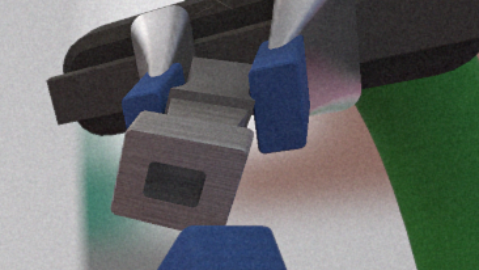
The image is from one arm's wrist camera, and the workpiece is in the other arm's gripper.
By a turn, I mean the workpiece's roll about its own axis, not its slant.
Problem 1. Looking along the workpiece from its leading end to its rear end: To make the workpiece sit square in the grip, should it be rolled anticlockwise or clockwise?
Anticlockwise

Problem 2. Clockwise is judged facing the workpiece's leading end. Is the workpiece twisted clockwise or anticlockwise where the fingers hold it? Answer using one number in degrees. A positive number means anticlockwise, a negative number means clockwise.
-22
